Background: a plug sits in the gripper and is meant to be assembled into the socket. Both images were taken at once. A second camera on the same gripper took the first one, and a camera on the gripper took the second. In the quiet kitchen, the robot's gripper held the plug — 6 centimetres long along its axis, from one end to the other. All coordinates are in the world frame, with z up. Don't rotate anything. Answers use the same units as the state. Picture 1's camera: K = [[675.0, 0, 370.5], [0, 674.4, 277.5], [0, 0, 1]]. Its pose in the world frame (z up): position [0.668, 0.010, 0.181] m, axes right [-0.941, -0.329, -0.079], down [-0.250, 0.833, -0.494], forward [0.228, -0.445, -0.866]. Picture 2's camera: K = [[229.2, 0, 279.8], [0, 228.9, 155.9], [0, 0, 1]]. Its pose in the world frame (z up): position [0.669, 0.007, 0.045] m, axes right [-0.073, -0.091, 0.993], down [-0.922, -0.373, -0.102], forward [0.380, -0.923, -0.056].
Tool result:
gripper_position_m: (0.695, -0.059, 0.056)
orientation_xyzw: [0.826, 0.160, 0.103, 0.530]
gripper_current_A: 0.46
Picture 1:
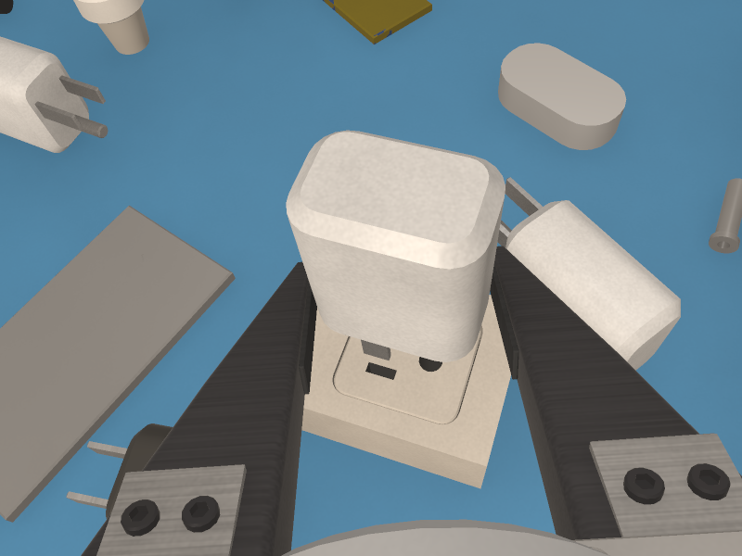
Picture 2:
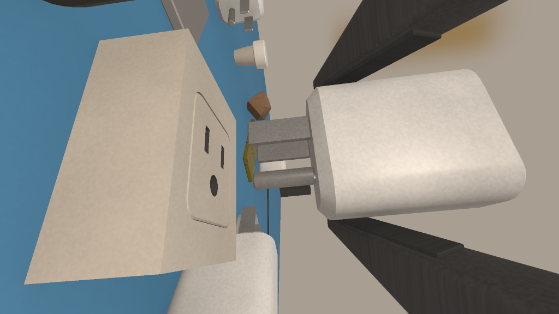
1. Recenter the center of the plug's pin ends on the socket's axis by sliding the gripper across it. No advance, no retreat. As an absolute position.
(0.695, -0.059, 0.056)
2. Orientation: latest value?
[0.826, 0.160, 0.103, 0.530]
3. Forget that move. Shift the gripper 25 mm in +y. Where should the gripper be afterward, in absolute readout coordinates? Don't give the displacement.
(0.695, -0.034, 0.056)
